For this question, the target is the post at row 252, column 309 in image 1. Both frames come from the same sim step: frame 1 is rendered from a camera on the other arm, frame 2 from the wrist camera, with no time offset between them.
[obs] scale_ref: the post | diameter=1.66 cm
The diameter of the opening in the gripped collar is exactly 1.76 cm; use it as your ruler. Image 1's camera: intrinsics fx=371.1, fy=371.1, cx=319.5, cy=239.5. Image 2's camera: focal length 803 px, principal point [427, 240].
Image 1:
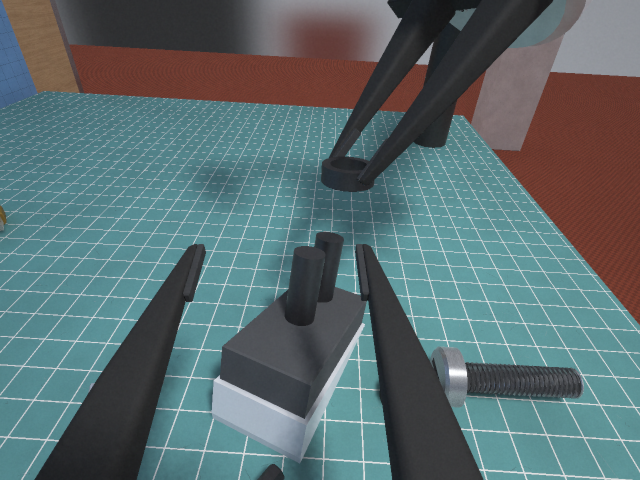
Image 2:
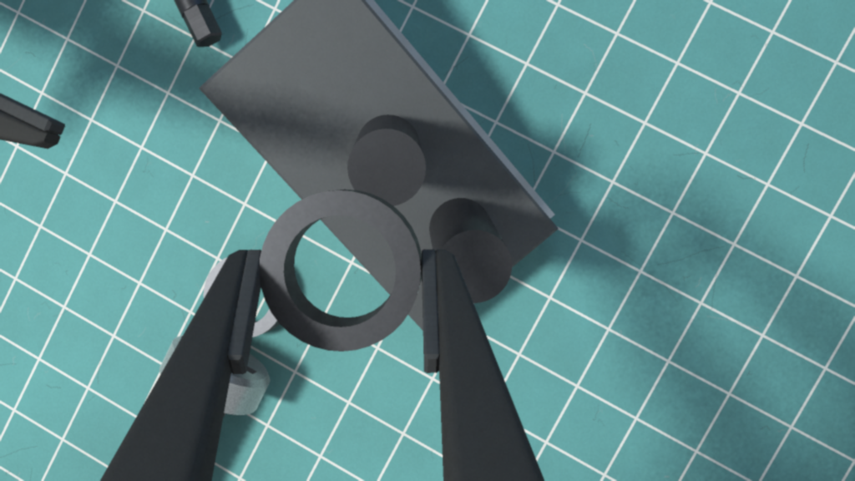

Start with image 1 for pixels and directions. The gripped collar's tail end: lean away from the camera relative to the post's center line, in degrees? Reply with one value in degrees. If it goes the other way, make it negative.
-7.7
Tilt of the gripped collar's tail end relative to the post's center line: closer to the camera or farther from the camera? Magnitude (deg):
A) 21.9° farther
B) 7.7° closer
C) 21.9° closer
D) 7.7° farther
B
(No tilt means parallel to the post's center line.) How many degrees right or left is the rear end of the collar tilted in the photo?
5.4° left.
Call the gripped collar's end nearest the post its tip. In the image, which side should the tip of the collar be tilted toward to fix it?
Left
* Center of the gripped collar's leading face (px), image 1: [347, 182]
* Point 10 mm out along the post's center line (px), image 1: [312, 234]
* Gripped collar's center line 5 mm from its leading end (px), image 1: [348, 172]
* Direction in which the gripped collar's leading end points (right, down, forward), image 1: [-0.05, 0.87, 0.48]
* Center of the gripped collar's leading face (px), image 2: [346, 265]
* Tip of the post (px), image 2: [386, 168]
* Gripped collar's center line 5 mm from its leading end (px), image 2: [342, 268]
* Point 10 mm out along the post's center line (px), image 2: [386, 175]
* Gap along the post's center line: 39.3 mm
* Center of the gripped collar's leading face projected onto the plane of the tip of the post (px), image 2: [357, 217]
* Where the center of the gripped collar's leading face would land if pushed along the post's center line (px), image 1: [333, 256]
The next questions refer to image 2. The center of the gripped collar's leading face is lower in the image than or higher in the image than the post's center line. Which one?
Lower
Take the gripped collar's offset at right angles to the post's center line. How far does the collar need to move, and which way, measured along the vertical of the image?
10.7 mm toward the top
